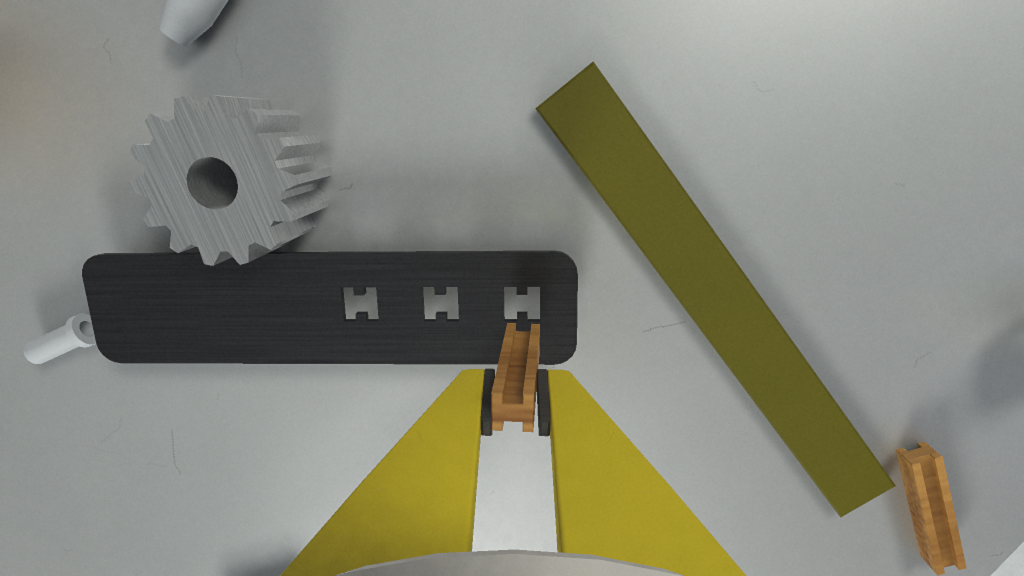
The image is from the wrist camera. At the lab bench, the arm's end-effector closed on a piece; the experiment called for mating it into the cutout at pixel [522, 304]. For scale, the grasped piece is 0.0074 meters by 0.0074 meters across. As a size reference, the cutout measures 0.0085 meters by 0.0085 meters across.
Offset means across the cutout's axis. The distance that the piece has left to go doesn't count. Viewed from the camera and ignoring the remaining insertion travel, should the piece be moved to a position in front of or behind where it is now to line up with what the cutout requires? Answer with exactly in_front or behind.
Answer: in_front
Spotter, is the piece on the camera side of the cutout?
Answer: No
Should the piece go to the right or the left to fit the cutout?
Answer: It should go to the left.
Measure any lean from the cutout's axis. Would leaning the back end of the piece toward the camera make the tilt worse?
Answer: No
